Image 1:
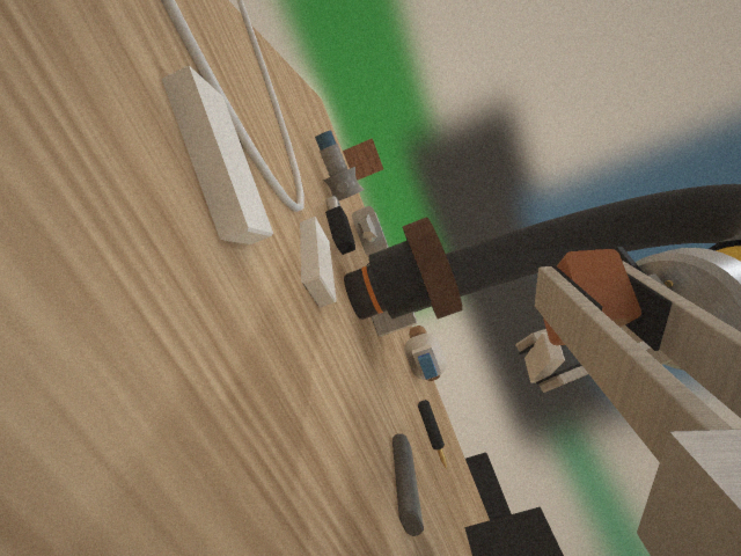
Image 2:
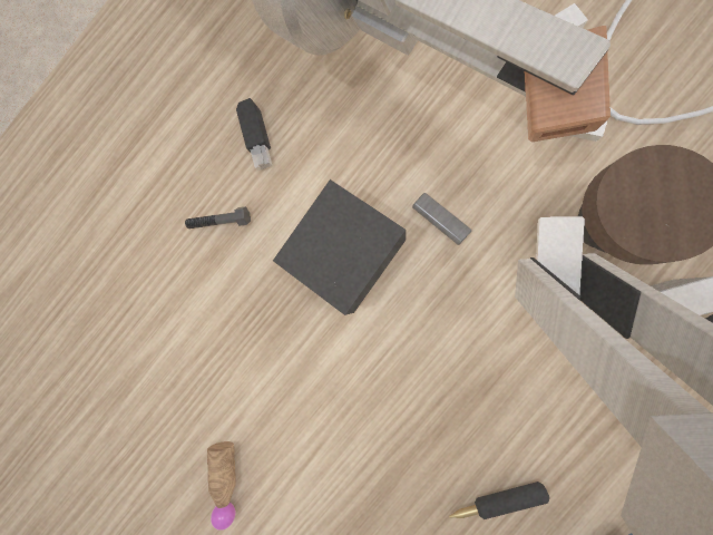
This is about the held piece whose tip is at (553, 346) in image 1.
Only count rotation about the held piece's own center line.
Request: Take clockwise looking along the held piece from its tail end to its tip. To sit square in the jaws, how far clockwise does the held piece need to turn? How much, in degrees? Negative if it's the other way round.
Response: 19
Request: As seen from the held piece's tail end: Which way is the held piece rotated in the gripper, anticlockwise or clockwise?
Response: anticlockwise
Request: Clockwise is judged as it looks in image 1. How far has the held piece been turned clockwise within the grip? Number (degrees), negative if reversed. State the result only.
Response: 19
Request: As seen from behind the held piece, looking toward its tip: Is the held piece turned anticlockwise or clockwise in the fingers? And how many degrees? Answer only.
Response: 19° anticlockwise
